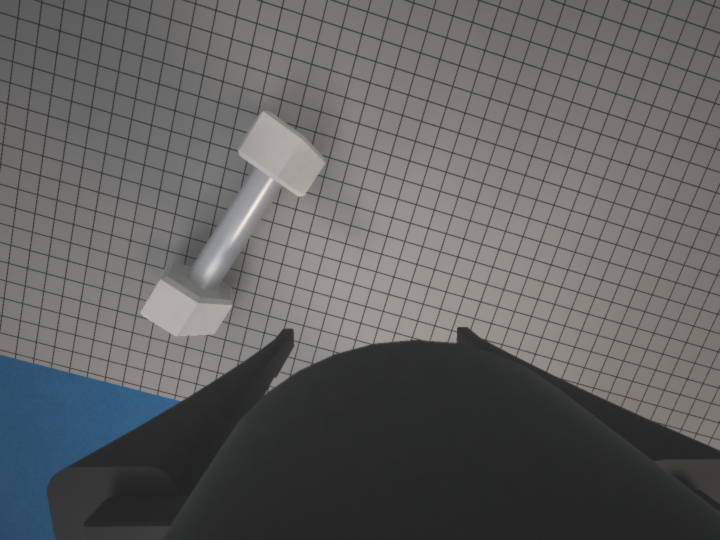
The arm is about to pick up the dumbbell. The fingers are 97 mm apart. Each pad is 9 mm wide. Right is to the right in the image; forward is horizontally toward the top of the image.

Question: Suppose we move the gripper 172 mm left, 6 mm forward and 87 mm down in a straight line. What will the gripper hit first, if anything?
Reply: The dumbbell
